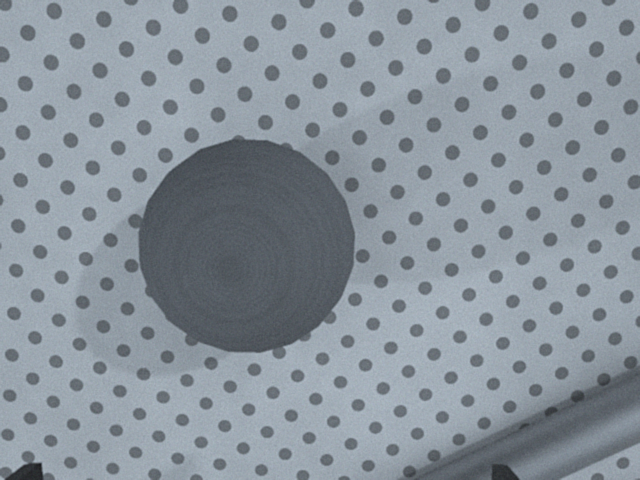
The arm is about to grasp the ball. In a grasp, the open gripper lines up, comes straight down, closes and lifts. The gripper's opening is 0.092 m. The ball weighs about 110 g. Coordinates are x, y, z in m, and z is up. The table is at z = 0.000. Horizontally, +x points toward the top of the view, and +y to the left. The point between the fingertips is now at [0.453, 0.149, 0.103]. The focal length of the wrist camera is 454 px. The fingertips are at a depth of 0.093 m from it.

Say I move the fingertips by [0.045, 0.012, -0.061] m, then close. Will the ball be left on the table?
No.
